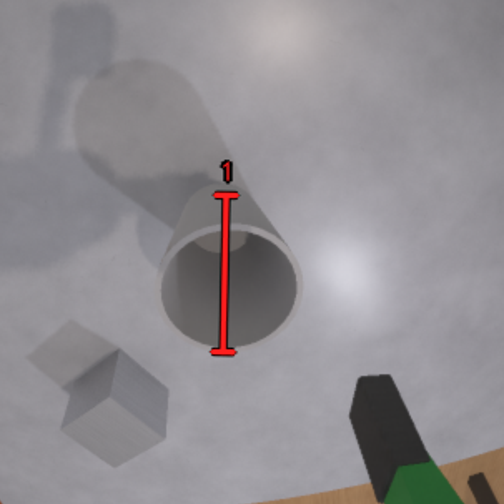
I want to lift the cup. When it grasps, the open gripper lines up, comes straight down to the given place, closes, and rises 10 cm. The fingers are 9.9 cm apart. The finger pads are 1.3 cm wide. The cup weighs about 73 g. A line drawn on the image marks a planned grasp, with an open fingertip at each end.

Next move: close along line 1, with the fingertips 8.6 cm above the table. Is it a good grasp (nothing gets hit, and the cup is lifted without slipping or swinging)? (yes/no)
yes
